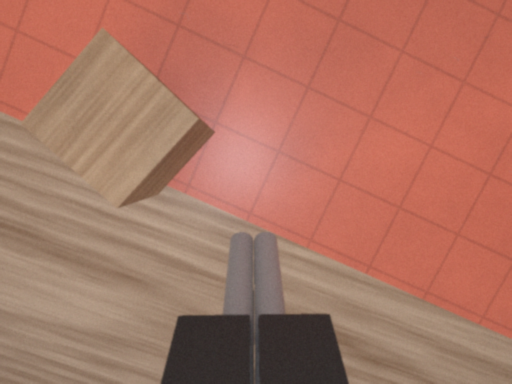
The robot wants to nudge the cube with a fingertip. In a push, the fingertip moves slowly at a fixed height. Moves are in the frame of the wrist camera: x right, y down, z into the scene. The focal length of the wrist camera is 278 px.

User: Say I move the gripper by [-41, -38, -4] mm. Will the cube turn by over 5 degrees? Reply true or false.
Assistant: false
